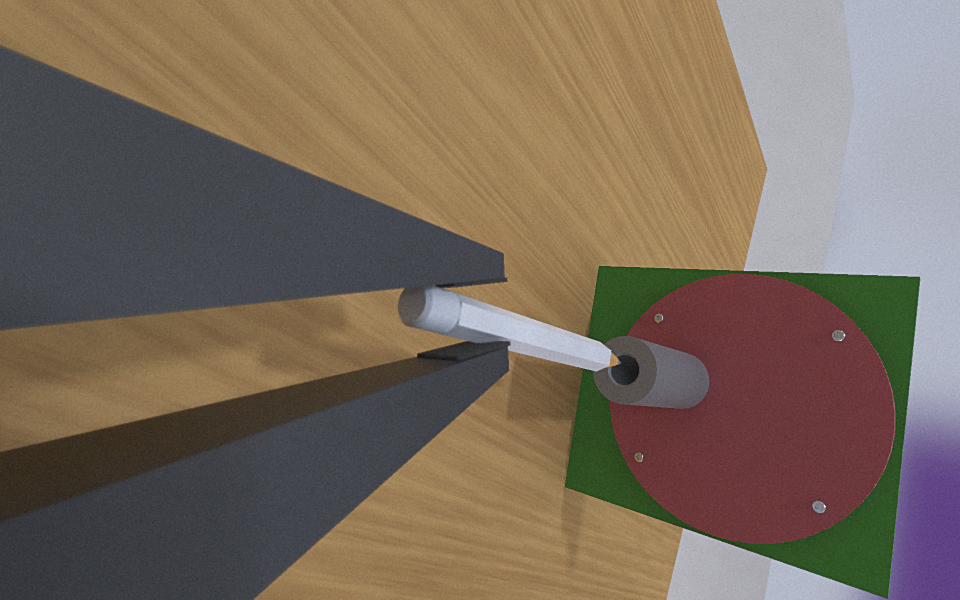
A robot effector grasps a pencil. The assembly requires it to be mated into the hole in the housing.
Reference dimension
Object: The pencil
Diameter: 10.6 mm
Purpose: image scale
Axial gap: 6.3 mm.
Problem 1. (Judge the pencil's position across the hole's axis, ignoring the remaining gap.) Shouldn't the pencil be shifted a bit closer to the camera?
No
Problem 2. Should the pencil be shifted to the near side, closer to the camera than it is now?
No
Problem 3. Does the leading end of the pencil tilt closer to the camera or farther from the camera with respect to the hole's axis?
Farther
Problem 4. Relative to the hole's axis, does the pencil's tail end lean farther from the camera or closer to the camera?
Closer
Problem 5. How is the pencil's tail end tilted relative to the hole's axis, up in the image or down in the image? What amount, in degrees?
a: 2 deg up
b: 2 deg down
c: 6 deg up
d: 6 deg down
a
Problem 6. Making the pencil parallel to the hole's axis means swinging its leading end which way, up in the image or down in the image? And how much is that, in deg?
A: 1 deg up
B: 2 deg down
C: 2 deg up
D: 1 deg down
C
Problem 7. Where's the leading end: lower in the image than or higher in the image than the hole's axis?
Higher
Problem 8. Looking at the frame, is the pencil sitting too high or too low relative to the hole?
Too high
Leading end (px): x=619, y=362
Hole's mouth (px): x=623, y=369
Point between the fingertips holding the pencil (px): x=489, y=311
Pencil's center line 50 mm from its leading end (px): x=556, y=344
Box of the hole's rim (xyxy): [609, 354, 638, 385]
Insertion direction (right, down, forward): [0.64, 0.18, 0.75]
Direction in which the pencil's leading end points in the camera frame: [0.60, 0.20, 0.78]
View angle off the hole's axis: 25 deg
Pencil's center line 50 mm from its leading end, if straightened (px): x=549, y=348
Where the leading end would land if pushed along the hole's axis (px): x=626, y=364
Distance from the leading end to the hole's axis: 2.5 mm
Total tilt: 3 deg
